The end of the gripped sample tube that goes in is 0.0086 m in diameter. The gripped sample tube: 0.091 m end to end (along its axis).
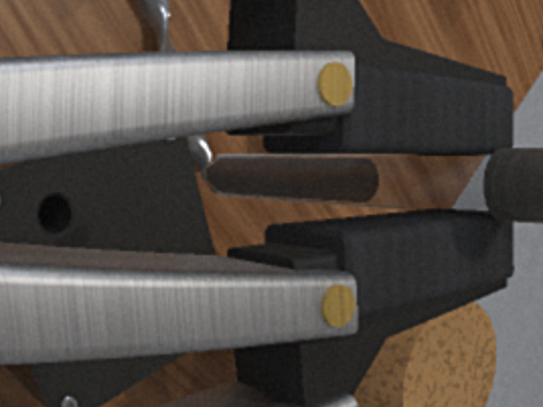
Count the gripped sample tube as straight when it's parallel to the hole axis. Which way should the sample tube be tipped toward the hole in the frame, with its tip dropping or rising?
rising
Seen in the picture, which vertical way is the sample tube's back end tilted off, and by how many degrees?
Up, 3°
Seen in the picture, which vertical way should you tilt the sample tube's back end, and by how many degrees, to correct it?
Down, 3°
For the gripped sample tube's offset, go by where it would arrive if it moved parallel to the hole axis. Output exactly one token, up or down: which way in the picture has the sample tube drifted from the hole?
up
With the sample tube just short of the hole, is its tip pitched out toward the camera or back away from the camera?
Back away from the camera
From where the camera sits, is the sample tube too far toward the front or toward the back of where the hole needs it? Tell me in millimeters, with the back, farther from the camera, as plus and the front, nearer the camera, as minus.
+16.5 mm
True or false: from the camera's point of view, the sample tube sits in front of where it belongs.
False
